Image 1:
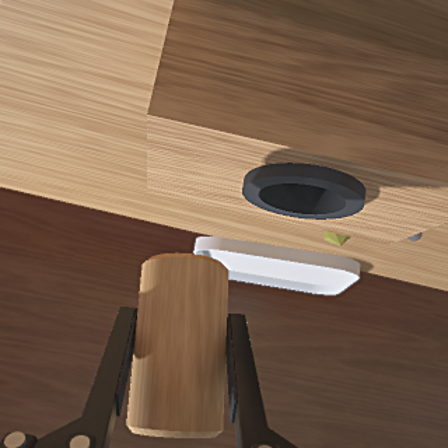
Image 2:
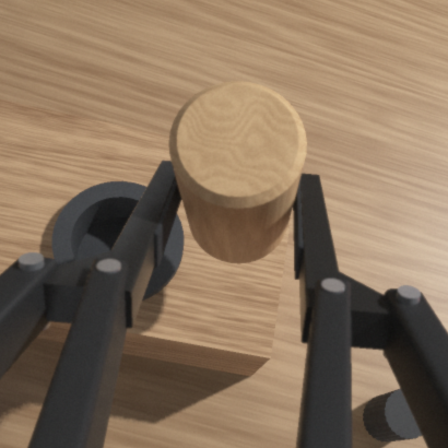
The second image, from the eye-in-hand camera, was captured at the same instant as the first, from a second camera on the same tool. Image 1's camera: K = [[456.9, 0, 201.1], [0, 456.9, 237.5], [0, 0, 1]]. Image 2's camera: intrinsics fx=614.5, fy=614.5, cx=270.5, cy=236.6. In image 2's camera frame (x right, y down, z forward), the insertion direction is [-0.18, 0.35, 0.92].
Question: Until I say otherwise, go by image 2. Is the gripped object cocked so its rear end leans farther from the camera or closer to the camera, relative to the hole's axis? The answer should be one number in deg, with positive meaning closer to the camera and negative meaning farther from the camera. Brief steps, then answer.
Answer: Tip at (238, 216)
50 mm back along its center line: (238, 152)
If it were straight, that would be at (266, 138)
The difference has a component of 16.9 px closer to the camera
At about 3.66 px/mm, that's 16.9 / 3.66 = 4.6 mm
Its rear end leans asin(4.6 / 50) = 5° that way, so its tip points farther from the camera
=> 5

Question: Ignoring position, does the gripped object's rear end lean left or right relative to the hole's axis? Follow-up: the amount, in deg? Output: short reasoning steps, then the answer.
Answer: Tip at (238, 216)
50 mm back along its center line: (238, 152)
If it were straight, that would be at (266, 138)
The difference has a component of 26.6 px left
At about 4.14 px/mm, that's 26.6 / 4.14 = 6.4 mm
Its rear end leans asin(6.4 / 50) = 7° that way, so its tip points right
=> left, 7 deg

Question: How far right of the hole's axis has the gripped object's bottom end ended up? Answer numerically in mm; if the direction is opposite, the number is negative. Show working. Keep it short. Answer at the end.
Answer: Tip at (238, 216), hole at (119, 239)
Gap along the axis ≈ 32.4 mm
Pushed straight in, it lands at (226, 250)
Its miss has a component of 108.1 px right
Scale that way ≈ 2.81 px/mm
Offset = 108.1 / 2.81 = 38.5 mm
=> 38.5
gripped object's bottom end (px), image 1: (185, 263)
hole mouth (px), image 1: (301, 200)
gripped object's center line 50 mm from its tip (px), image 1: (176, 408)
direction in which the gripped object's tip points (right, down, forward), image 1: [0.05, -0.95, 0.32]
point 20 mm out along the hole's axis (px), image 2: (116, 218)
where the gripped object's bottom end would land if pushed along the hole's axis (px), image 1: (202, 182)
